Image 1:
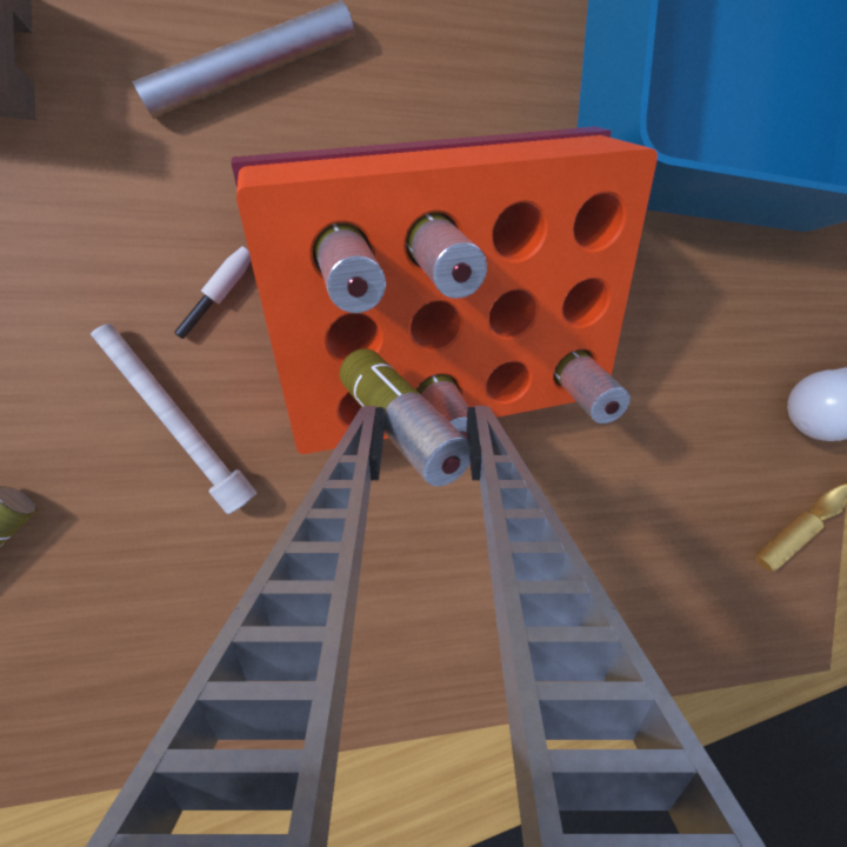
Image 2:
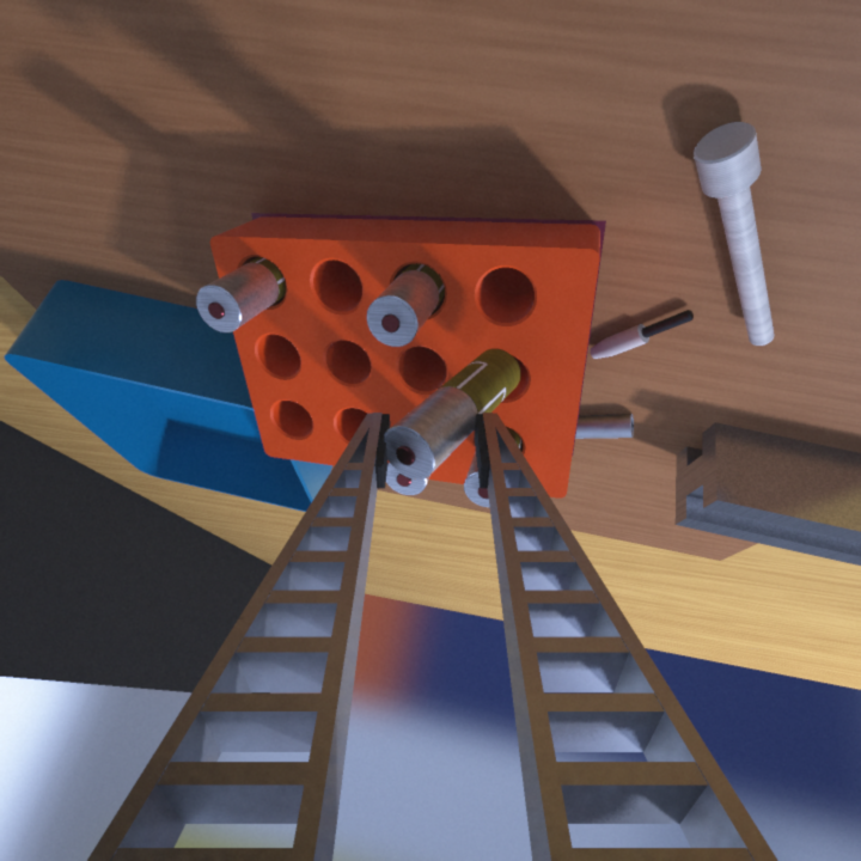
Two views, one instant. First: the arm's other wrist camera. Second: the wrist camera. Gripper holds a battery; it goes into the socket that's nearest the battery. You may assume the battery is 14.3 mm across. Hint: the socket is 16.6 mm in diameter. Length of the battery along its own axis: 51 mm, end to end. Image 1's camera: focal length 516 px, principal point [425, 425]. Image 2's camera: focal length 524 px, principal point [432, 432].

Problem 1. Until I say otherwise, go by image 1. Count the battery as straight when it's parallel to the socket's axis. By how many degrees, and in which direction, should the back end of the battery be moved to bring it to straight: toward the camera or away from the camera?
4°, toward the camera

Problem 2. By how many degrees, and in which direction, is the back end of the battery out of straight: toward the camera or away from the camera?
4°, away from the camera

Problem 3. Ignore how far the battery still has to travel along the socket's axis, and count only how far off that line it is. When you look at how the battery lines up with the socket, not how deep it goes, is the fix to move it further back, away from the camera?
No

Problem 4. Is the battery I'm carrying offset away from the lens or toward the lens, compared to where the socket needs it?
It's offset away from the lens.

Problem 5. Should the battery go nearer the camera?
Yes

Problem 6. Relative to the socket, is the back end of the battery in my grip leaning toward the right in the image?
Yes
